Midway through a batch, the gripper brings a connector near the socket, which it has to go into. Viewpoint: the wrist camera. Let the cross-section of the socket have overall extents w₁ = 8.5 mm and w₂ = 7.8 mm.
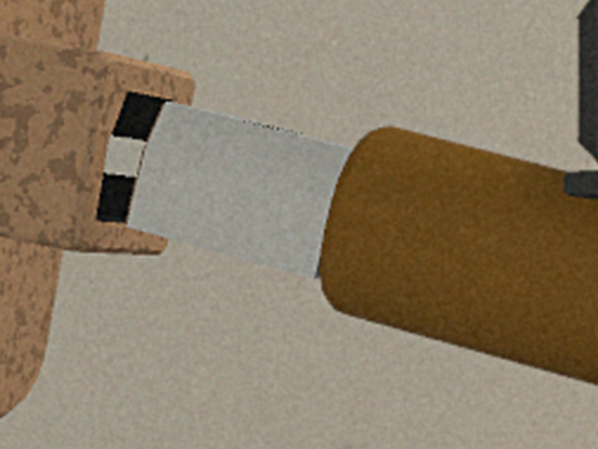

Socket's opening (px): [139, 159]
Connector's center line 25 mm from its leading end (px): [577, 276]
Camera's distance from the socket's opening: 12.7 cm
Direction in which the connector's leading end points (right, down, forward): [-0.94, -0.26, 0.23]
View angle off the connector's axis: 64.4°
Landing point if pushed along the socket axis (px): [109, 155]
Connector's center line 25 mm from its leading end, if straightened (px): [583, 246]
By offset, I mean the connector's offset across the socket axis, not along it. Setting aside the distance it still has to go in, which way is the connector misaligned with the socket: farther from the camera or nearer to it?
Nearer
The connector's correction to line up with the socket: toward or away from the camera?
Away
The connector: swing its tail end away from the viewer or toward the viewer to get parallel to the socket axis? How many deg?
Toward, 0.1°
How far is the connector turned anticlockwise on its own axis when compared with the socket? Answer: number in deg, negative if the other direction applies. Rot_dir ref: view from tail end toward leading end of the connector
0.0
